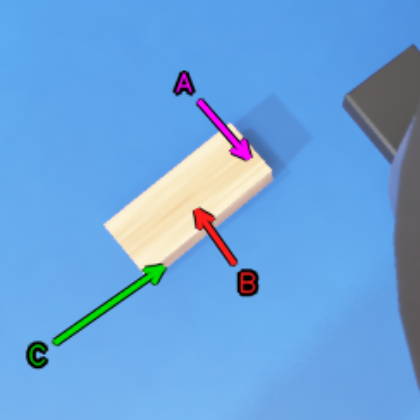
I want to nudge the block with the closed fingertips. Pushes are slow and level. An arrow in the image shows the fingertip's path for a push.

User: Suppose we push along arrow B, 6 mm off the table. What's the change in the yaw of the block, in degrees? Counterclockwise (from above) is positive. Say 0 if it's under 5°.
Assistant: 0
